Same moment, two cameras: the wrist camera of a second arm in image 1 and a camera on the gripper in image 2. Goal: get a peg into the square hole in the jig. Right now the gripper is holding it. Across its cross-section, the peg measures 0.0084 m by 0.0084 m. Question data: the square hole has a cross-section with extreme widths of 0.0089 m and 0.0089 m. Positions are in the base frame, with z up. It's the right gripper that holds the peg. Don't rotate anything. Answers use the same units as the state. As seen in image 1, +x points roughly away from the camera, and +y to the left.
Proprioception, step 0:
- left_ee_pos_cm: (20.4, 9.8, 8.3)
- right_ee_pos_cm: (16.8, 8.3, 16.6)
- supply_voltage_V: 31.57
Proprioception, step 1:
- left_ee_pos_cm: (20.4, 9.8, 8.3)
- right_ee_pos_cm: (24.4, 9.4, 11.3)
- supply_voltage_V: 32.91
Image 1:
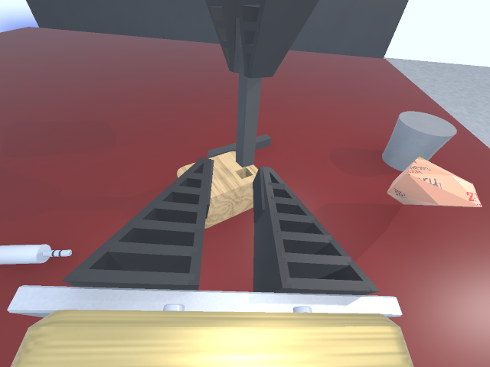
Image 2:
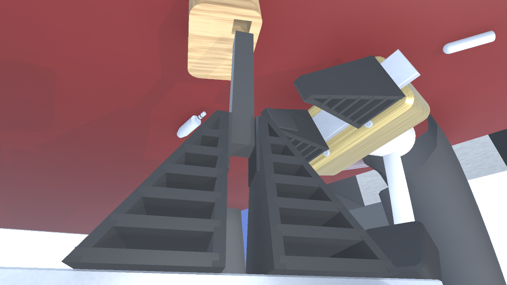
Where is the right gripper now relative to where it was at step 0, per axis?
(7.6, 1.1, -5.3)

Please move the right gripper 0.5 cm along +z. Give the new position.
(24.4, 9.4, 11.8)

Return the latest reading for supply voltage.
32.91 V
